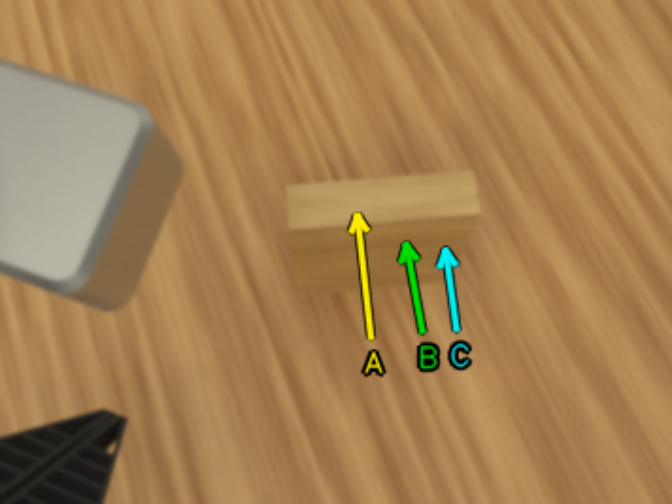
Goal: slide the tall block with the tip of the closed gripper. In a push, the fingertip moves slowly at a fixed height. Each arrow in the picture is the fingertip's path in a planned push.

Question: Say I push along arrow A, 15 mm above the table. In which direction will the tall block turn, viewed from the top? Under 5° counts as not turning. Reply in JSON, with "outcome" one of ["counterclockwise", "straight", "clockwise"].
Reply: {"outcome": "clockwise"}
